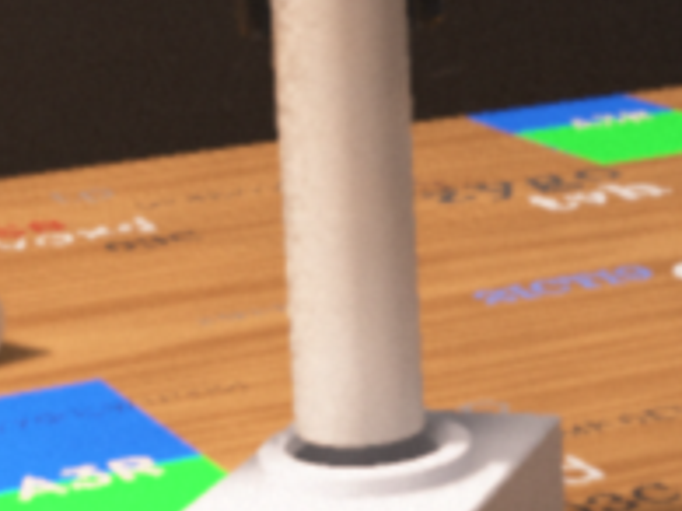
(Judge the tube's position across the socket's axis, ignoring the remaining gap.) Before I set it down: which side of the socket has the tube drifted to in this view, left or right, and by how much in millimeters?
Left, 1.1 millimeters

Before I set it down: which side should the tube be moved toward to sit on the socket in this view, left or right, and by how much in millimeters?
Right, 1.1 millimeters
